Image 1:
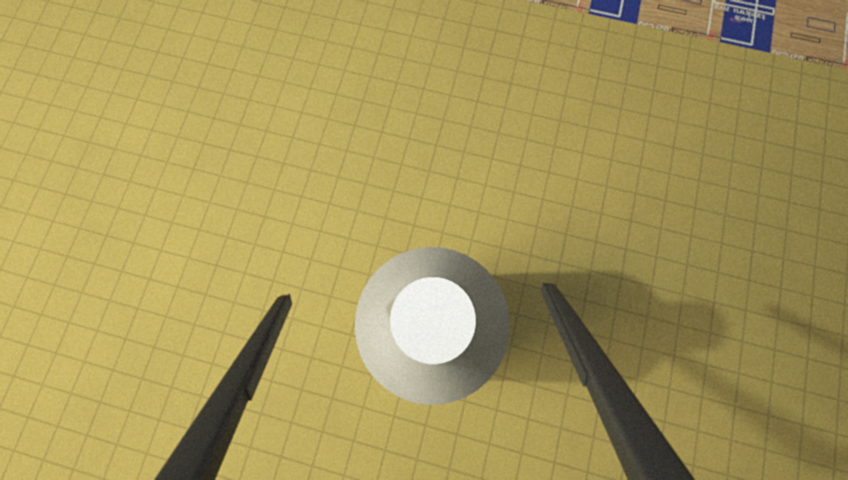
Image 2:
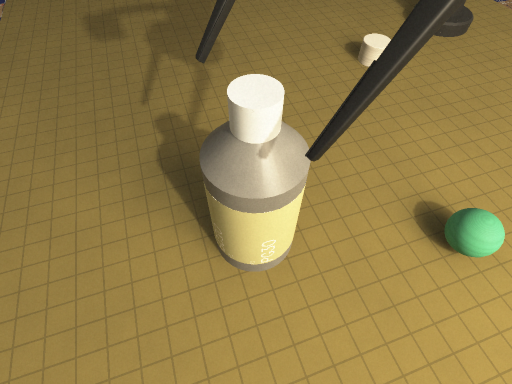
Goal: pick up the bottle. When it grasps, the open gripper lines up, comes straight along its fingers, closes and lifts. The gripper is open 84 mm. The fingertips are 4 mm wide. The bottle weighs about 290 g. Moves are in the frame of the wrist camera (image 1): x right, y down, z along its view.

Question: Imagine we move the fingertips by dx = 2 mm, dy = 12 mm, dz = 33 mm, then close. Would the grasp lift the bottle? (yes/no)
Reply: yes

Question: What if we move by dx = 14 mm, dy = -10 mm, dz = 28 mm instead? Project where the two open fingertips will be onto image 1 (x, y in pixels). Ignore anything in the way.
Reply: (348, 264) and (558, 255)

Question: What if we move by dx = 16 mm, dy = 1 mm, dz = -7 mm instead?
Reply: (333, 303) and (595, 291)

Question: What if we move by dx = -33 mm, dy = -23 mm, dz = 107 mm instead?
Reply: (292, 234) and (435, 227)

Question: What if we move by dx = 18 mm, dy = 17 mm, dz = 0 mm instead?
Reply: (344, 350) and (594, 339)

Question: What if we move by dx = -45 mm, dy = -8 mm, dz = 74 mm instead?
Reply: (247, 262) and (412, 255)

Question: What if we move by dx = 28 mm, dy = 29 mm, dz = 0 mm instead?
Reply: (374, 384) and (625, 373)

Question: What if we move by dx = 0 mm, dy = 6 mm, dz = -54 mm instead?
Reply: (213, 363) and (611, 346)

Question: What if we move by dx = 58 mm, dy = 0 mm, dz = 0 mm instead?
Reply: (463, 298) and (714, 287)
